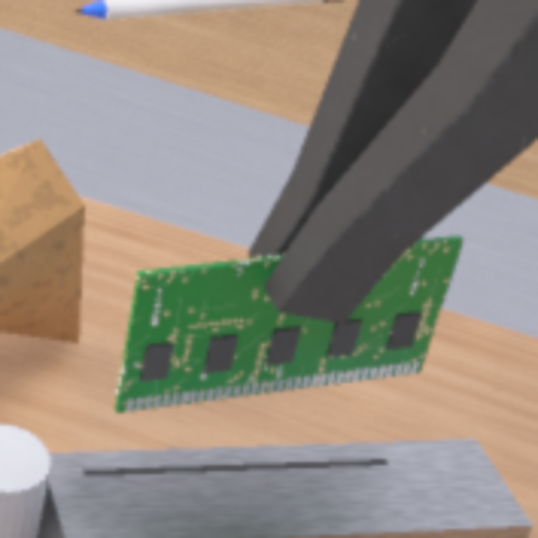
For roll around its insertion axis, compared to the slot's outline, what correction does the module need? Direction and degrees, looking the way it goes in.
Clockwise 3°
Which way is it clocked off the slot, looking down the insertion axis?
Counterclockwise
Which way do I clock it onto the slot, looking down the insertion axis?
Clockwise
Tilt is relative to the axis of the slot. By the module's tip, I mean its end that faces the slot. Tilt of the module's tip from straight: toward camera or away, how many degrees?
Away, 8°
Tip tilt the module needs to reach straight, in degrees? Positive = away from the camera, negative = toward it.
-8°
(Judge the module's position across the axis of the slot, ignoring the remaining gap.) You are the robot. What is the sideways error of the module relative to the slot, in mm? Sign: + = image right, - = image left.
+2.2 mm
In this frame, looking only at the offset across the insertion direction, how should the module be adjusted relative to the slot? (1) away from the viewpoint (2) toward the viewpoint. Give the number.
2
